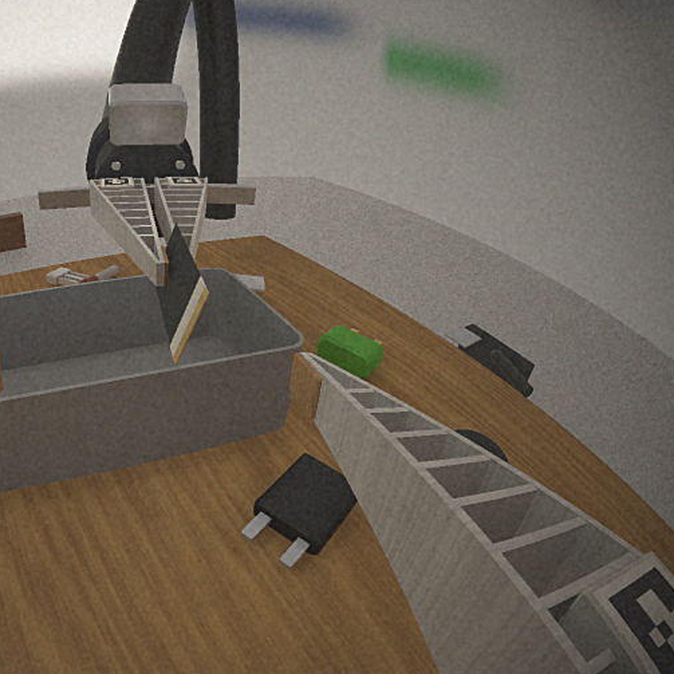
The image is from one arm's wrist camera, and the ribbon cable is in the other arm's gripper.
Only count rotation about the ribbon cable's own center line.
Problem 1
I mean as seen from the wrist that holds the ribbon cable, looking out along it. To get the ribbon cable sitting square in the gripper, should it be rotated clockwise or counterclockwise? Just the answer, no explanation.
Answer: Clockwise

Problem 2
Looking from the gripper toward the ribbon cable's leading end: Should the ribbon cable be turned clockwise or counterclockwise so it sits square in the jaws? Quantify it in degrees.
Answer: Clockwise, 18°

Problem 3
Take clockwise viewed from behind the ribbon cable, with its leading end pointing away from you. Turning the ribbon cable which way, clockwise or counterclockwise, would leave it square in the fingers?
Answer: Clockwise

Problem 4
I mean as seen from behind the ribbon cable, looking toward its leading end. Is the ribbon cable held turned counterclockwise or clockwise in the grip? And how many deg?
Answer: Counterclockwise, 18°
